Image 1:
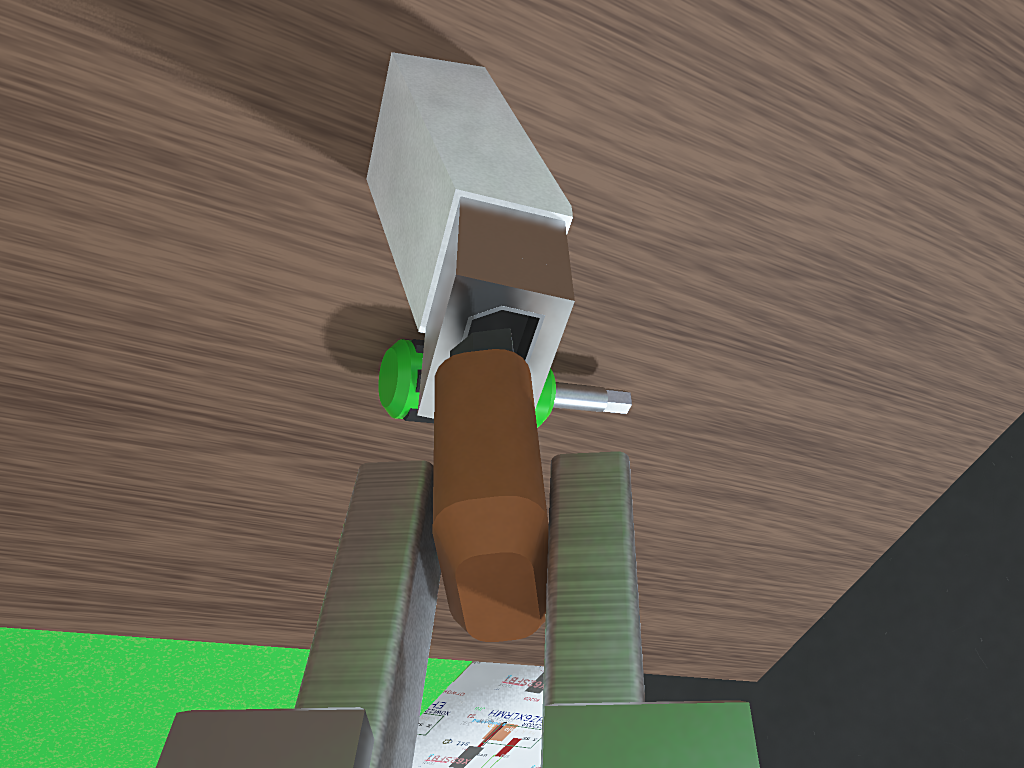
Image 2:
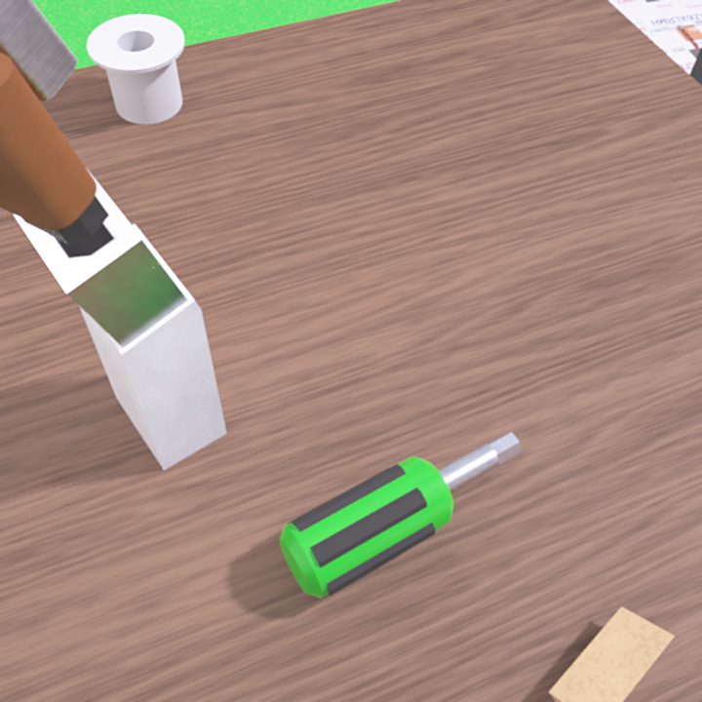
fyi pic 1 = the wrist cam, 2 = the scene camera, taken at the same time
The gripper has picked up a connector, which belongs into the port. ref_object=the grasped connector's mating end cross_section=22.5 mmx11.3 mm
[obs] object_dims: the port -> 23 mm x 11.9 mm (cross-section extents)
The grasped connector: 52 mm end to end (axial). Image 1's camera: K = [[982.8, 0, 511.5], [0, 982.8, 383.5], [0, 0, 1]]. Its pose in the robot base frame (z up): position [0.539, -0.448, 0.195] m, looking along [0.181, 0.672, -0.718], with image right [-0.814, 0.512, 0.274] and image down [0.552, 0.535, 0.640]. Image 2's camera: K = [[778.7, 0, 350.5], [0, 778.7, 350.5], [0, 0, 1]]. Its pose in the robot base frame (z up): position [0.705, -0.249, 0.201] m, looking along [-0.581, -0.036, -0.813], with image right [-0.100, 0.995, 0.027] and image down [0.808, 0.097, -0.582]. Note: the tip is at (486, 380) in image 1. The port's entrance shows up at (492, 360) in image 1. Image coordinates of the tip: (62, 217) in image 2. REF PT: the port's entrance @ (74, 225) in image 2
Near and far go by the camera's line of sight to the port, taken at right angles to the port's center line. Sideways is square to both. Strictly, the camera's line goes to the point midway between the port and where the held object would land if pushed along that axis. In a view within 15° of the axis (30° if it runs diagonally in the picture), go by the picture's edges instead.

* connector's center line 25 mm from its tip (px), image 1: (491, 472)
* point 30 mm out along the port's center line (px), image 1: (492, 468)
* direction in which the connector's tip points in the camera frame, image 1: [-0.05, -0.60, 0.79]
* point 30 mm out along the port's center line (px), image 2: (5, 145)
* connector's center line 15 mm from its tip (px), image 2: (30, 176)
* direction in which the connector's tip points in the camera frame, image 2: [0.17, 0.47, 0.87]
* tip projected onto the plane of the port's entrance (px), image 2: (73, 229)
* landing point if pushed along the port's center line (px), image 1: (486, 364)
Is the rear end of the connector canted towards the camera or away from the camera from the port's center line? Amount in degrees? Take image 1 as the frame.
0 degrees
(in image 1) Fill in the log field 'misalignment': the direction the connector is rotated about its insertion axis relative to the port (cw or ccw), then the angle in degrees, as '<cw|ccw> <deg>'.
ccw 21
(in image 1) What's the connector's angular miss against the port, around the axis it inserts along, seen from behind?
21 degrees counterclockwise
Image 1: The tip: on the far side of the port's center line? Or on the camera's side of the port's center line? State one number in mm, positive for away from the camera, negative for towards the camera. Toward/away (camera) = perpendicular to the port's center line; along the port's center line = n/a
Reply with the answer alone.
+0.8
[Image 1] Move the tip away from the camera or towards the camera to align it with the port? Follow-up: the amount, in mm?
0.8 mm towards
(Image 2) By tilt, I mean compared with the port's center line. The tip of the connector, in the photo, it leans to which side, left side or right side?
left
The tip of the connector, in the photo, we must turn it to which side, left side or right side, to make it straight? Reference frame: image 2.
right
